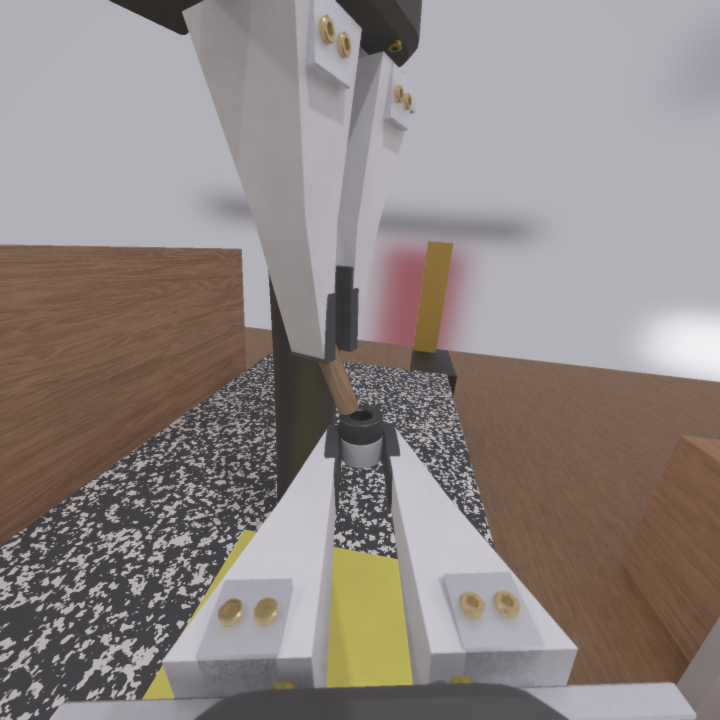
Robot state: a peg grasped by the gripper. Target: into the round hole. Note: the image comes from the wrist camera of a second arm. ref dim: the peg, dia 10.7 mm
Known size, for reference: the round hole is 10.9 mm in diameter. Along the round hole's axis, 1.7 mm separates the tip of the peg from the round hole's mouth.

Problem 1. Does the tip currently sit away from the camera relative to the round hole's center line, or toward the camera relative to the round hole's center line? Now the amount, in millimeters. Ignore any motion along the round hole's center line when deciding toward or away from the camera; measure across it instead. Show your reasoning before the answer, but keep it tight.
Tip at (348, 408), round hole at (361, 414)
Gap along the axis ≈ 1.7 mm
Pushed straight in, it lands at (348, 411)
Its miss has a component of 3.4 px away from the camera
Scale that way ≈ 0.96 px/mm
Offset = 3.4 / 0.96 = 3.5 mm
Answer: 3.5 mm away
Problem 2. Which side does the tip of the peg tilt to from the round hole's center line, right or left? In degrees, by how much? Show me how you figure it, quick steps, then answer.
Tip at (348, 408)
20 mm back along its center line: (335, 374)
If it were straight, that would be at (347, 371)
The difference has a component of 11.8 px left
At about 2.08 px/mm, that's 11.8 / 2.08 = 5.7 mm
Its tail end leans asin(5.7 / 20) = 17° that way, so its tip points right
Answer: 17 degrees right
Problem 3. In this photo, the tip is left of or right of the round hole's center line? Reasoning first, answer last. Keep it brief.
Tip at (348, 408), round hole at (361, 414)
Gap along the axis ≈ 1.7 mm
Pushed straight in, it lands at (348, 411)
Its miss has a component of 12.4 px left
Scale that way ≈ 2.0 px/mm
Offset = 12.4 / 2.0 = 6.2 mm
Answer: Left
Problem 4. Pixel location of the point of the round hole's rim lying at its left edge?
(350, 414)
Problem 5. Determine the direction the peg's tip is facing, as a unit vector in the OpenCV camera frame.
[0.30, 0.87, 0.40]
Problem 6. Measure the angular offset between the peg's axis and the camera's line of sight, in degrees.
59
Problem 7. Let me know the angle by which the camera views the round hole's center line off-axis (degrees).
61
